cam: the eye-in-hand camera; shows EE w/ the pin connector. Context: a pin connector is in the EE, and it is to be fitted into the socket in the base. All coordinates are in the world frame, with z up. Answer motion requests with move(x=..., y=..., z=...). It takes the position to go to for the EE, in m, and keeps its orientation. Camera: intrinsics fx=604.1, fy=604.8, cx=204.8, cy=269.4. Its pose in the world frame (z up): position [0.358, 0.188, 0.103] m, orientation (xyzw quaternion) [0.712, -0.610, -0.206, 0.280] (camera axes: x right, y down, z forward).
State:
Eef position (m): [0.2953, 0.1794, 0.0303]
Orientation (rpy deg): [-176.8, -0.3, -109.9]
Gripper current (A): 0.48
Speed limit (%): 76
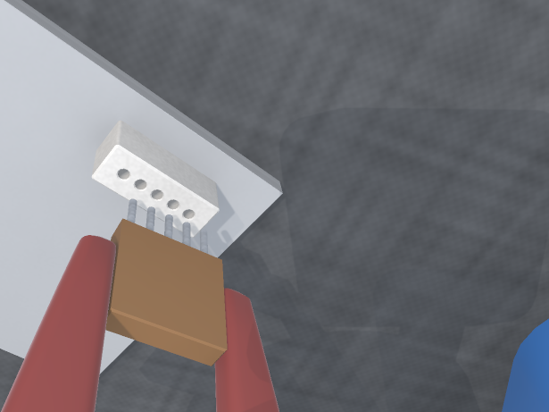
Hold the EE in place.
move(x=0.2953, y=0.1794, z=0.0303)
